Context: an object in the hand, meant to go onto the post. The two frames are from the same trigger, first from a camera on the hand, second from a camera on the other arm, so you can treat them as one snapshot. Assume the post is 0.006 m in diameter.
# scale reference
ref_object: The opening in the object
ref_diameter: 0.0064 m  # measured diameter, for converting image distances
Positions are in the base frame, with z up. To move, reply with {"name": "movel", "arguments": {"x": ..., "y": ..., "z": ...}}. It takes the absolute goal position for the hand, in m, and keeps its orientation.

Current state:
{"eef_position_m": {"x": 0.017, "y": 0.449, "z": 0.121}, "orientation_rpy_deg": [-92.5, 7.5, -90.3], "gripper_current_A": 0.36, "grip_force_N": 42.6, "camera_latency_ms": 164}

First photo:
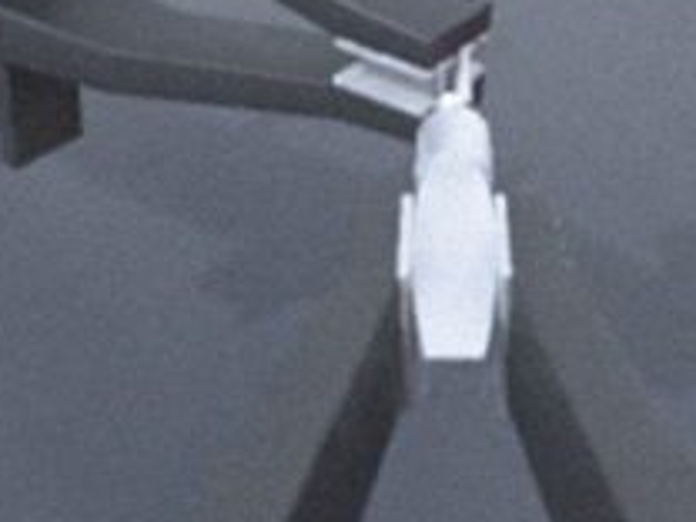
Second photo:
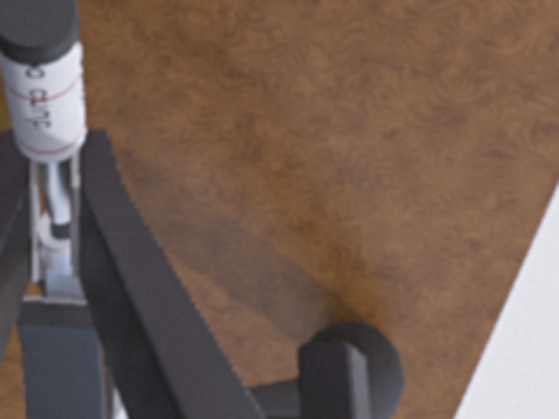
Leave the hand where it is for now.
{"name": "movel", "arguments": {"x": 0.017, "y": 0.449, "z": 0.121}}
